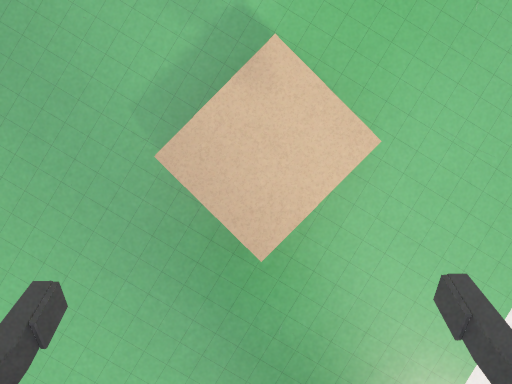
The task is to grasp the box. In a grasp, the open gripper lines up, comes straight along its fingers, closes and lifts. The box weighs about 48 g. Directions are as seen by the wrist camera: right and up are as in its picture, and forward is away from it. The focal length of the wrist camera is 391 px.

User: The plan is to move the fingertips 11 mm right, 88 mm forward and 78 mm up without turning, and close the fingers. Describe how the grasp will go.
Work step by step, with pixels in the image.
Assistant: Open fingertips: (168, 98) and (379, 96)
Their height above the table: 23 mm
Way in: clear.
The fingers overlap it by 10 mm from their tips.
They meet a corner or a slope.
That's too steep for friction to hold.
Answer: It slips out as the fingers close.
